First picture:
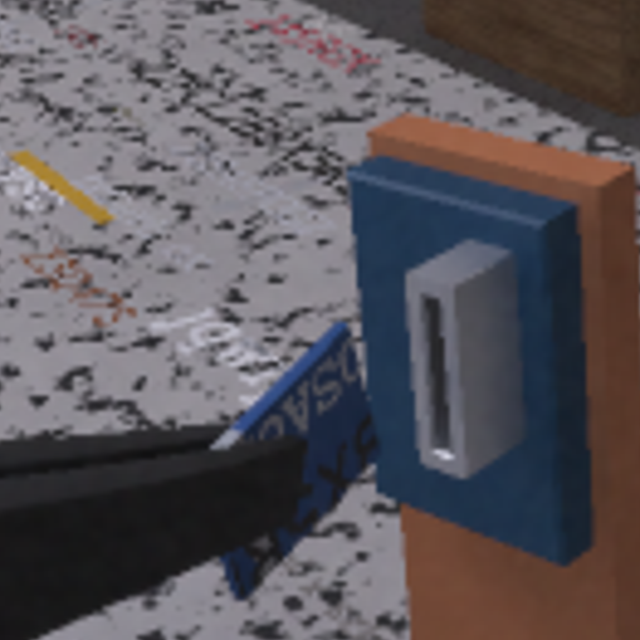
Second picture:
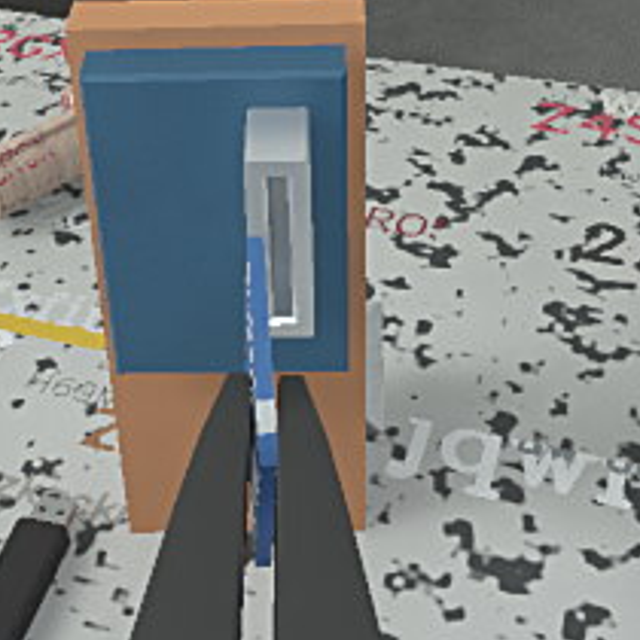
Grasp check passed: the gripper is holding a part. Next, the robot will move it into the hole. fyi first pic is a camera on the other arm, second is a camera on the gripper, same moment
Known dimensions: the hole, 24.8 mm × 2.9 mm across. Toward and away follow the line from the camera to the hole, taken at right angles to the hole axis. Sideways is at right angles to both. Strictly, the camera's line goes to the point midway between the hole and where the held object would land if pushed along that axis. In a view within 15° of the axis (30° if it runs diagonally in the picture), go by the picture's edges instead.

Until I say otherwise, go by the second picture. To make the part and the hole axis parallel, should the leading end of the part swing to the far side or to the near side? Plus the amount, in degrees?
far side, 14°
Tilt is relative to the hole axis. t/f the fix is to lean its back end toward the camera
true
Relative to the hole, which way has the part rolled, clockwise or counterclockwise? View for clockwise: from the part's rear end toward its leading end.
clockwise
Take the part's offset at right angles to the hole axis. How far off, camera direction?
2.5 mm too close to the camera.
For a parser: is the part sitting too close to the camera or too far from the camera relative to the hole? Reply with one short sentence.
It is too close to the camera.
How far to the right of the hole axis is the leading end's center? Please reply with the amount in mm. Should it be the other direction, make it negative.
-3.4
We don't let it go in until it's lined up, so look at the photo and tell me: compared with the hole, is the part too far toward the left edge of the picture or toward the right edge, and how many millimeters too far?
Toward the left edge, 3.4 mm
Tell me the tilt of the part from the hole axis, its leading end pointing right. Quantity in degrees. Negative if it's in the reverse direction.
-4
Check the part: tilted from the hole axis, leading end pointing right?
no
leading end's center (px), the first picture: (360, 387)
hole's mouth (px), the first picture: (436, 377)
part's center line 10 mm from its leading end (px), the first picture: (317, 432)
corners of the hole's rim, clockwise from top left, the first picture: (422, 296), (437, 301), (449, 456), (434, 450)
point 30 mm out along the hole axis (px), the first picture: (290, 464)
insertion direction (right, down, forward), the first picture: [0.68, -0.34, 0.66]
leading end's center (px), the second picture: (253, 293)
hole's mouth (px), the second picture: (280, 252)
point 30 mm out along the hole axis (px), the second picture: (277, 405)
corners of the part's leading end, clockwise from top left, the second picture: (247, 235), (263, 235), (259, 346), (244, 346)
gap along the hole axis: 12.2 mm
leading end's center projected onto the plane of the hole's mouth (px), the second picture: (256, 237)
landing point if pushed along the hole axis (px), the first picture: (417, 354)
